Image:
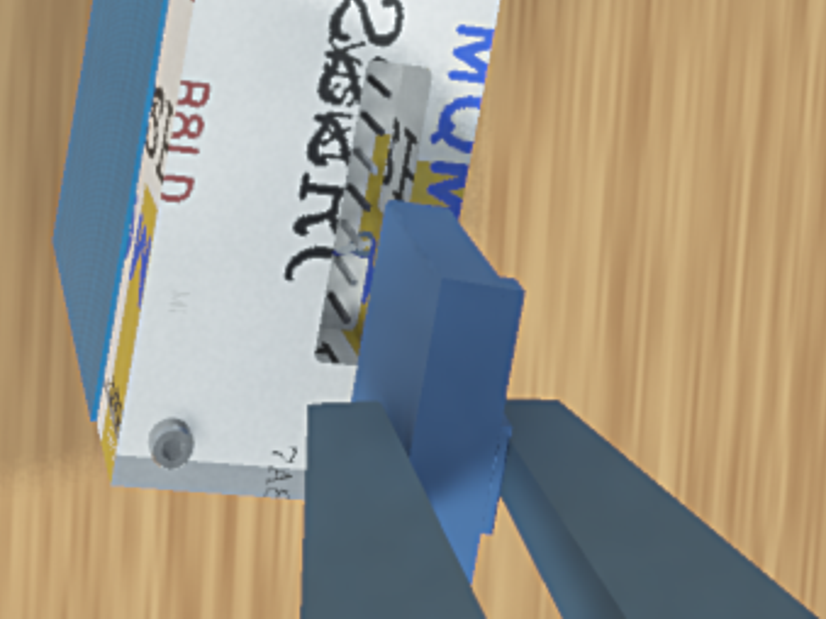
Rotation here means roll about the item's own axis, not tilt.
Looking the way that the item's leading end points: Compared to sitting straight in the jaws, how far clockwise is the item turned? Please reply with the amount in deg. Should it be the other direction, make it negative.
+11
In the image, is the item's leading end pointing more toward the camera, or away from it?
Away
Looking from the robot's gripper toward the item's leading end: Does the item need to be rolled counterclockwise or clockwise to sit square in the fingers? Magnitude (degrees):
Counterclockwise, 11°
